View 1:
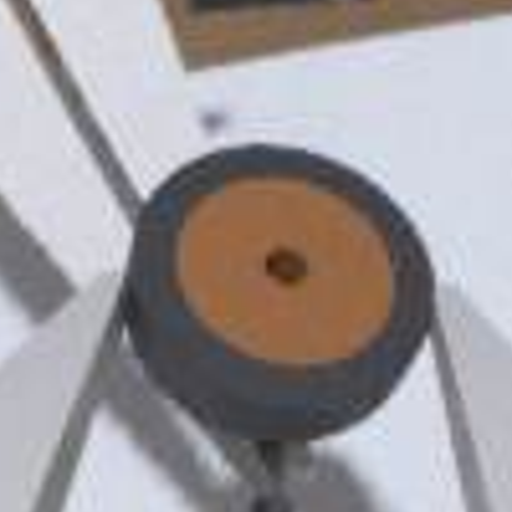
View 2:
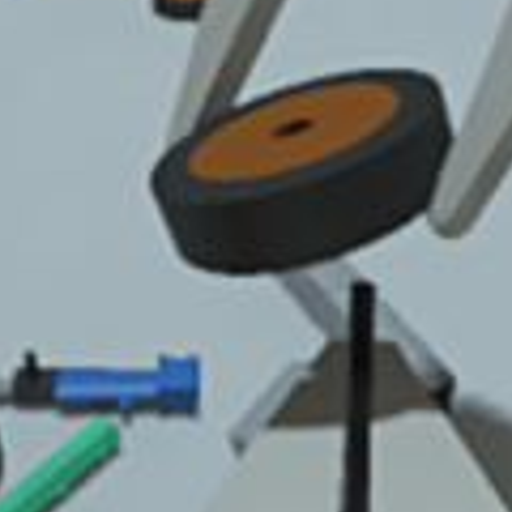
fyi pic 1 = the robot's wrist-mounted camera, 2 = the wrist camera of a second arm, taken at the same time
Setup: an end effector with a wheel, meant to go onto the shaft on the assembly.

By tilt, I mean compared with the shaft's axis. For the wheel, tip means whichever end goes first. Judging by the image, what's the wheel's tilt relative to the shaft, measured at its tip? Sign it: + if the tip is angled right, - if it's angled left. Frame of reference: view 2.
18°
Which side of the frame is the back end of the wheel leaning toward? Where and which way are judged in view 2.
Left
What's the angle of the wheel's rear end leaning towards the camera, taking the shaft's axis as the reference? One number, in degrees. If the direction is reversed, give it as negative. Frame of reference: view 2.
5
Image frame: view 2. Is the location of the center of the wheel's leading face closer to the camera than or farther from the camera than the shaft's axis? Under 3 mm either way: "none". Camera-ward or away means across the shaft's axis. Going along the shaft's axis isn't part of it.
Closer
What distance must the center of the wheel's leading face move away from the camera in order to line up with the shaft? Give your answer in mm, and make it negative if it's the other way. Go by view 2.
10.3
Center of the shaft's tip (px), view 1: [270, 434]
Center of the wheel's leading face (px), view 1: [268, 311]
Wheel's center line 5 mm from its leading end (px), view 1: [277, 289]
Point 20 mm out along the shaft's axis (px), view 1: [269, 396]
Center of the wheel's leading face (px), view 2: [317, 200]
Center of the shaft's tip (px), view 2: [362, 285]
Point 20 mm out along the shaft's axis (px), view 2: [366, 147]
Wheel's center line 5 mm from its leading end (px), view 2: [305, 164]
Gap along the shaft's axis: 16.0 mm
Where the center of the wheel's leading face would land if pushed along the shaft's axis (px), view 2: [316, 316]
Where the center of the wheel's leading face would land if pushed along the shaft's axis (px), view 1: [269, 348]
